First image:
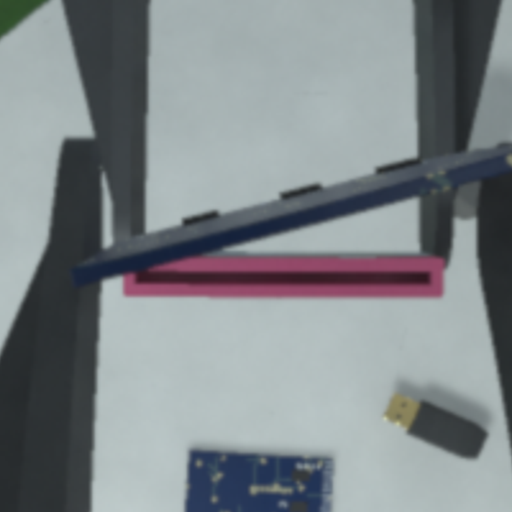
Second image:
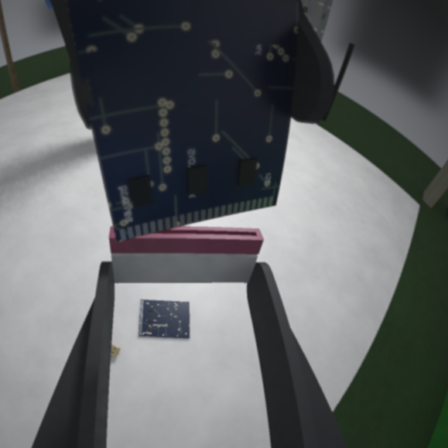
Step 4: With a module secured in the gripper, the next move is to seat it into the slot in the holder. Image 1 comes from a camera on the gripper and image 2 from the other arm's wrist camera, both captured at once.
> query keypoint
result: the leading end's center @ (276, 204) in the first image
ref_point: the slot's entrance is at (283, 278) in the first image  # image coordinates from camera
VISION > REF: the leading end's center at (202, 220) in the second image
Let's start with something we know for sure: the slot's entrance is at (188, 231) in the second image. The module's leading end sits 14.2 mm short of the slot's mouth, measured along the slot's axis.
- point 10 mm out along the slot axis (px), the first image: (284, 283)
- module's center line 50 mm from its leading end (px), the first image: (328, 205)
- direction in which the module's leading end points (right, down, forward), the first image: [-0.03, 0.03, 1.00]
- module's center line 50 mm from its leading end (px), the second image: (200, 24)
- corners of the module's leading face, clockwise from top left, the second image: (117, 238), (272, 203), (274, 206), (118, 242)
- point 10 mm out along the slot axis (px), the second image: (191, 207)
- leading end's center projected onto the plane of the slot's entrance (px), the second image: (196, 256)
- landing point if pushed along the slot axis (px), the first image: (275, 204)
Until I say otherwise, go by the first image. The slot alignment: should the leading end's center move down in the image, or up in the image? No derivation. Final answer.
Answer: down
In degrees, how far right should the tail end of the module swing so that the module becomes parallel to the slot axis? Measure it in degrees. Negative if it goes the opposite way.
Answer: -6
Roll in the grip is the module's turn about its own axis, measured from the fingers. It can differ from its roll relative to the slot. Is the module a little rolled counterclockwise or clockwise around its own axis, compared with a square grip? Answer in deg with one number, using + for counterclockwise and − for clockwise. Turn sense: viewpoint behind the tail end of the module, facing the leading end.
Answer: +15
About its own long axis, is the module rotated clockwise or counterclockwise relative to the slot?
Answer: counterclockwise
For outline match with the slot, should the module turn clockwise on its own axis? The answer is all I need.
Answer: yes
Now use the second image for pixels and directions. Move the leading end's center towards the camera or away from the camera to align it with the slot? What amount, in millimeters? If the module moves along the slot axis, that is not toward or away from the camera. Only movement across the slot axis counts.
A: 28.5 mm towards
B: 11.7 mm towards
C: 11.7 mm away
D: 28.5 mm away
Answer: C
